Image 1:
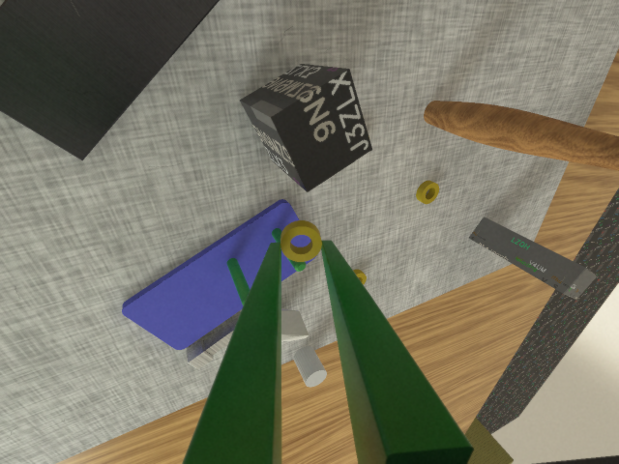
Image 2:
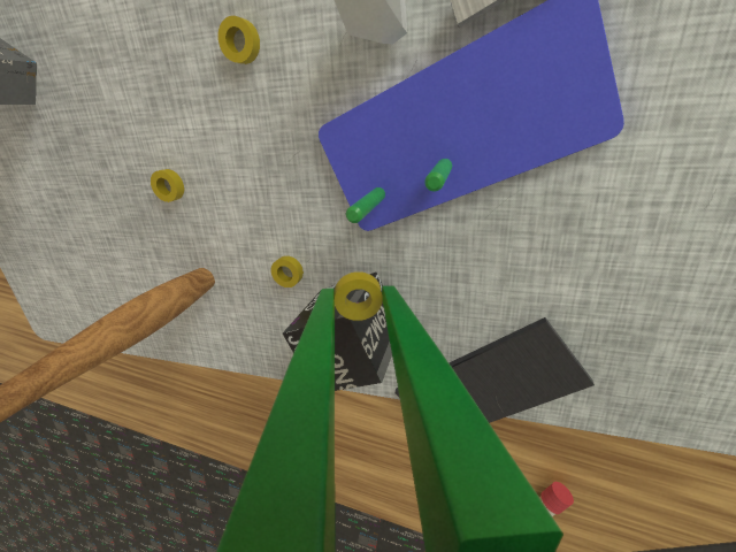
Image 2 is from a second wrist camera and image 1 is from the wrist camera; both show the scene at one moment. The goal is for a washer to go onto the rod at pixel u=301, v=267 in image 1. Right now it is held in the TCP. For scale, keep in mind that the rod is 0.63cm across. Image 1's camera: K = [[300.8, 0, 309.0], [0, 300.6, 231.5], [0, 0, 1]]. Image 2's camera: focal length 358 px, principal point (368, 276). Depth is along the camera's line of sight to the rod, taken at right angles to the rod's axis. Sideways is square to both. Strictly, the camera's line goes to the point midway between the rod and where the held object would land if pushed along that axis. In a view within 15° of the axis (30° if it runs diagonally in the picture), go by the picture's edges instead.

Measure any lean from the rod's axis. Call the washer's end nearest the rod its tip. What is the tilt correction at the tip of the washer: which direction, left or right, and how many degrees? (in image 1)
Left, 16.4°

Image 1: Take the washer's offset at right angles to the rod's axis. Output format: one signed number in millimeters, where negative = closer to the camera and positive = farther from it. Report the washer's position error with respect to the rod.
-24.2

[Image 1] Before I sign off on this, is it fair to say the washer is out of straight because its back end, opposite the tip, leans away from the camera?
No

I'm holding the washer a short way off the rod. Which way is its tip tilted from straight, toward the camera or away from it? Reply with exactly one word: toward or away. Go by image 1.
away
